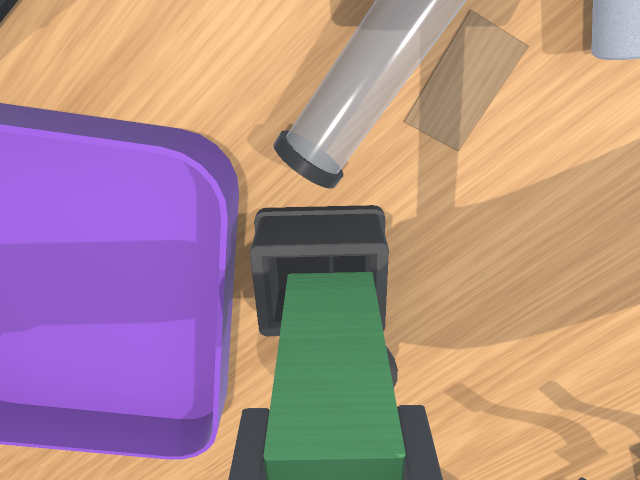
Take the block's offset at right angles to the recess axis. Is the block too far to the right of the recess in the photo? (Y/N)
Y
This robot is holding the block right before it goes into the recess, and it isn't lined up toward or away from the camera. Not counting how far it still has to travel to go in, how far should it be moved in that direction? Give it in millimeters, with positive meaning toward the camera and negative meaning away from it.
+1.7 mm
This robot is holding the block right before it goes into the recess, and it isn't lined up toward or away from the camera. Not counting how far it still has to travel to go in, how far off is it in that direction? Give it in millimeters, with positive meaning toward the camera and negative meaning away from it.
-1.7 mm
